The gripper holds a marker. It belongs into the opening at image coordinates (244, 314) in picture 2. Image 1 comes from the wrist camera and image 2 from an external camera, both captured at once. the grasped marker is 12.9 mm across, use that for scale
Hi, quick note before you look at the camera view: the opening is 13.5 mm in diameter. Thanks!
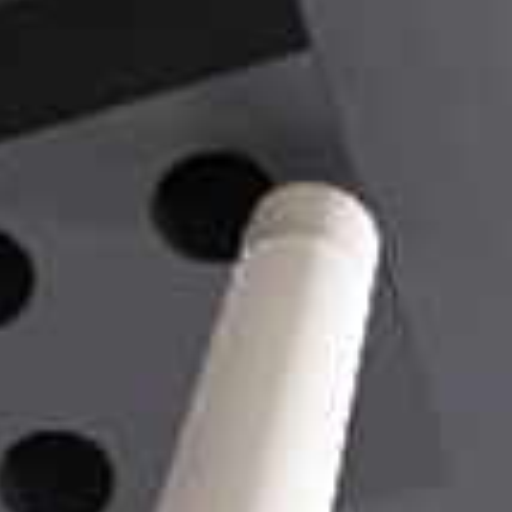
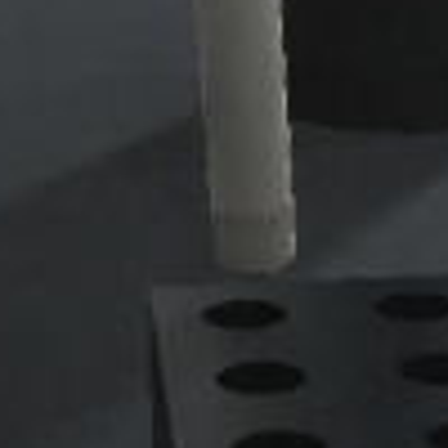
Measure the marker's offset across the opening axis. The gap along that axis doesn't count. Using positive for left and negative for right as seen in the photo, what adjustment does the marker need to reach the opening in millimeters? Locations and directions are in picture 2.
+2 mm
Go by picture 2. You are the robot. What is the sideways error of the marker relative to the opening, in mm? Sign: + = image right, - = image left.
+2 mm
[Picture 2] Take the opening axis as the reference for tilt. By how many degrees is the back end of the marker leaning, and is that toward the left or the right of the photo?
3°, toward the left.
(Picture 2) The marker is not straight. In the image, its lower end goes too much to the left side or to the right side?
right
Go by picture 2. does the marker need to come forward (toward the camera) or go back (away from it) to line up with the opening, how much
forward, 9 mm
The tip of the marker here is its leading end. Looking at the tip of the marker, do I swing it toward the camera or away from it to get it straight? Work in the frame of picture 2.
Toward
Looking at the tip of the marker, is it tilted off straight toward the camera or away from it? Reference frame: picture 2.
Away
